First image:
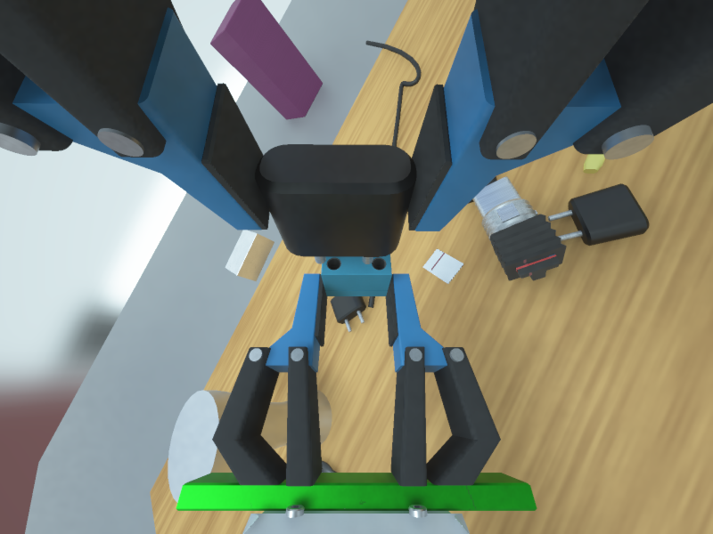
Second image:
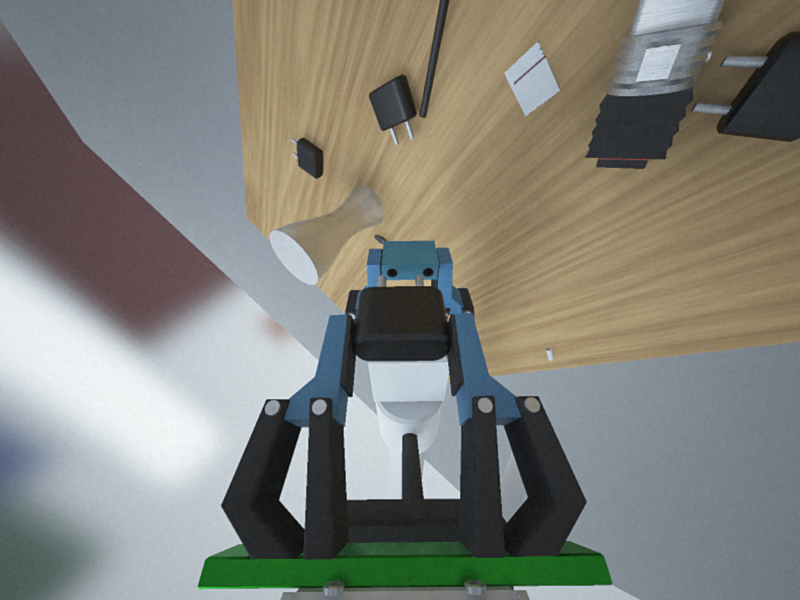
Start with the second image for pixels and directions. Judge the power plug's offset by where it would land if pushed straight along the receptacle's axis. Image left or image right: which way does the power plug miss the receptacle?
Image left
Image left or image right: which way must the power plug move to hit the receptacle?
Image right
